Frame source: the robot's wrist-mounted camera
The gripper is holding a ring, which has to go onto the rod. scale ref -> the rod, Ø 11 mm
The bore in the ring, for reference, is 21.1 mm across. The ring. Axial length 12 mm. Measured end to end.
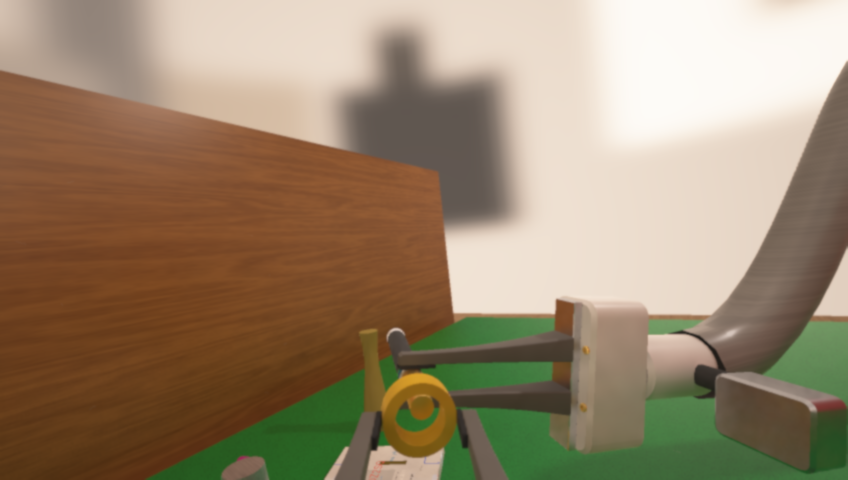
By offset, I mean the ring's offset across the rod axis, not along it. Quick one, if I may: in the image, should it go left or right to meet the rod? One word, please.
right
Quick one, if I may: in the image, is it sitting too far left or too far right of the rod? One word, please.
left
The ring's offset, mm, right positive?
-2 mm
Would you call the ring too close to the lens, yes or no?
Yes
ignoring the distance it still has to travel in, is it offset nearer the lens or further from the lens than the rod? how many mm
nearer the lens, 3 mm
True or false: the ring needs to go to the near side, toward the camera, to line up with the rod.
False
